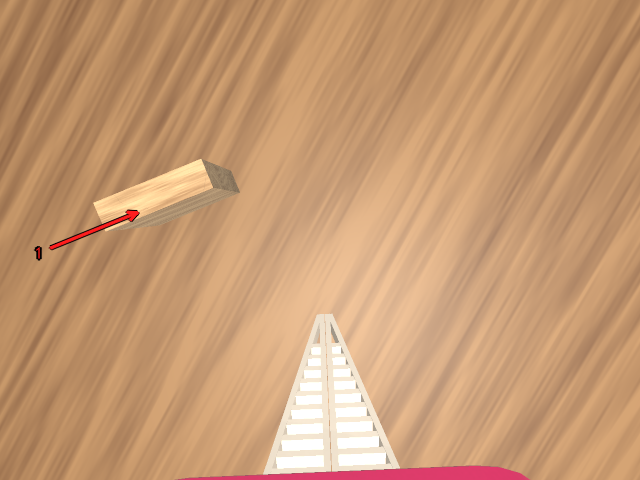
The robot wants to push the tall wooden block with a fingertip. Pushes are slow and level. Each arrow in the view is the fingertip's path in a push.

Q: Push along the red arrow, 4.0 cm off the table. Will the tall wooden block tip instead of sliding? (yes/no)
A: no
